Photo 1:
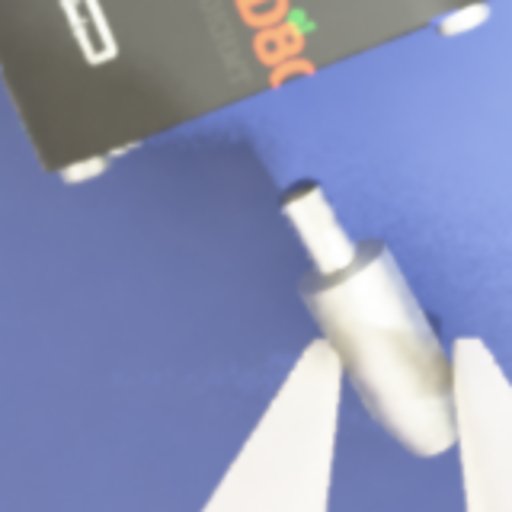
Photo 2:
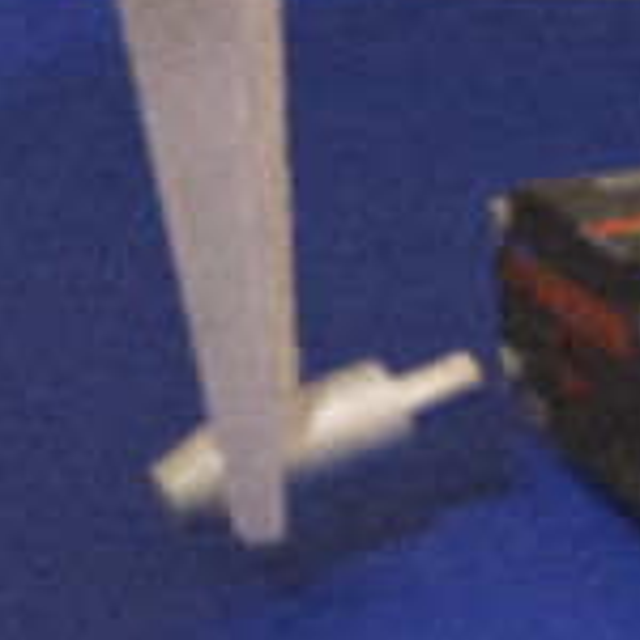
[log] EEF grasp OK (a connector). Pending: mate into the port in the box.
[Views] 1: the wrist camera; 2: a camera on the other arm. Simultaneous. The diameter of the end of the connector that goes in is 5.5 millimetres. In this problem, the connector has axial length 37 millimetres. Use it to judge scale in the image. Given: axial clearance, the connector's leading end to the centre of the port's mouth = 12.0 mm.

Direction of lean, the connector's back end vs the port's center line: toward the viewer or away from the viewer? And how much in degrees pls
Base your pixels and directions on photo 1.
Away, 10 degrees
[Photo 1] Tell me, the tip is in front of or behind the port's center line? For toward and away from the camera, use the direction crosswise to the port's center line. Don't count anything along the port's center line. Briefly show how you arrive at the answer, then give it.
Photo 1: tip at (296, 186), port at (244, 90)
Photo 2: tip at (477, 372), port at (570, 362)
Let g be the gap along the axis, d the offset away from photo 1's camera, and s the offset to the right in photo 1
s ≈ 1.3 mm
In photo 1 it looks 12.1 mm out along the axis: 1.0 g - 0.05 d = 12.1
In photo 2 it looks -0.6 mm across the axis (down is positive): 0.87 d + 0.48 s = -0.6
Solving: g = 12.0 mm, d = -1.4 mm
Answer: In front
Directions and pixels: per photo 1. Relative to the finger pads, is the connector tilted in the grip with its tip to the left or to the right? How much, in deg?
Left, 27 degrees
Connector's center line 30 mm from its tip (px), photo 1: (412, 393)
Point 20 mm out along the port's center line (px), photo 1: (311, 253)
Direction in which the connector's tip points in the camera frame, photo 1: [-0.45, -0.79, -0.41]
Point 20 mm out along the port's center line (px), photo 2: (405, 391)
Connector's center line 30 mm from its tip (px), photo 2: (228, 476)
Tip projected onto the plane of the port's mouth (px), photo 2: (575, 355)
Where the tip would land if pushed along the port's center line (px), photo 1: (255, 86)
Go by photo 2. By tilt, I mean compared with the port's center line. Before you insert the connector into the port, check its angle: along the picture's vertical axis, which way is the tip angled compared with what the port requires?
Up
